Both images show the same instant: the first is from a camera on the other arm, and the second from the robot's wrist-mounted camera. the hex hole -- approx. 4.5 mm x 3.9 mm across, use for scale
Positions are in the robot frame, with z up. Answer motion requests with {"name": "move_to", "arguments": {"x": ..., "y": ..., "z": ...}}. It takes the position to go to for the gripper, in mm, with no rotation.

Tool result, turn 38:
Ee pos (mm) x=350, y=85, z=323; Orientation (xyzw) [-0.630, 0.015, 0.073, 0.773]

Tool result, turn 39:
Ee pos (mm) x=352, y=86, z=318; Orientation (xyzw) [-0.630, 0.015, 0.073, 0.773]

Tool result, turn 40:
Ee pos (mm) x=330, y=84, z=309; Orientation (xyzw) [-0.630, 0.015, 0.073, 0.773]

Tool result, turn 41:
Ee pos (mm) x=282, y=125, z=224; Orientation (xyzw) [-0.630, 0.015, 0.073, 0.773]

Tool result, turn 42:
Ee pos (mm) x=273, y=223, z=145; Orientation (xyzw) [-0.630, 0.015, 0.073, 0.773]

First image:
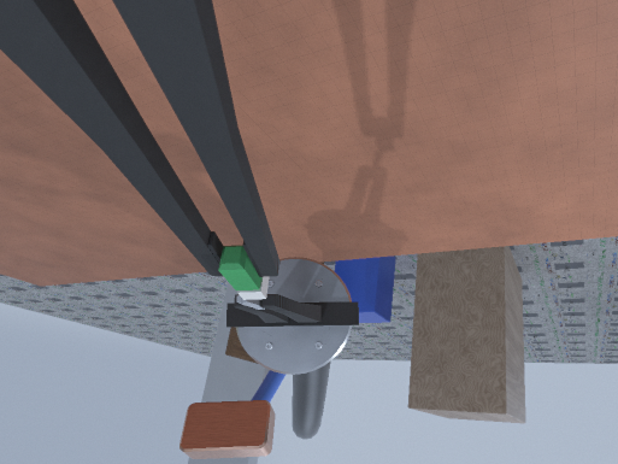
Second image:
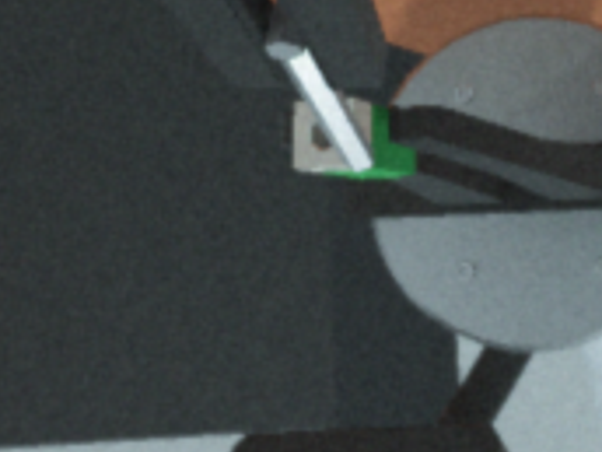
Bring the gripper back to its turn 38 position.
{"name": "move_to", "arguments": {"x": 350, "y": 85, "z": 323}}
